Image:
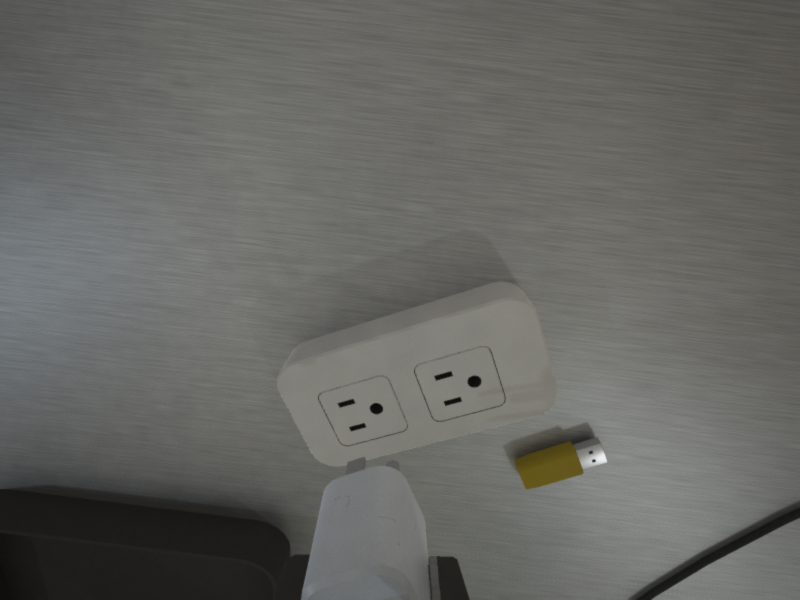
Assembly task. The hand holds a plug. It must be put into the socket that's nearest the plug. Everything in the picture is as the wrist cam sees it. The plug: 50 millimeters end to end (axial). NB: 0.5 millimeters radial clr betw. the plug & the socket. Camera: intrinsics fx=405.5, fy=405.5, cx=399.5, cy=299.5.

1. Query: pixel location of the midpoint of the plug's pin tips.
(377, 469)
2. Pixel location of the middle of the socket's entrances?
(363, 412)
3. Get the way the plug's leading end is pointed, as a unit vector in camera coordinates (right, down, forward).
[-0.01, -0.33, 0.94]
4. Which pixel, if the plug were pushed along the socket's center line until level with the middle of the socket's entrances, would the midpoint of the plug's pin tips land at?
(383, 417)
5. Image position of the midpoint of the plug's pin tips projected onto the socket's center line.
(352, 463)
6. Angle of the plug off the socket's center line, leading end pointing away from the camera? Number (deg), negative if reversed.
2.0
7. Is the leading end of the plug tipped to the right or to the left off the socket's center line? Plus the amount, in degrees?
2.7° left
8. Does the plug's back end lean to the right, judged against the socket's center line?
Yes
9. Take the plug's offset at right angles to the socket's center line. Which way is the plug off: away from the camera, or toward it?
away
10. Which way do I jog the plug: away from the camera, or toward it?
toward
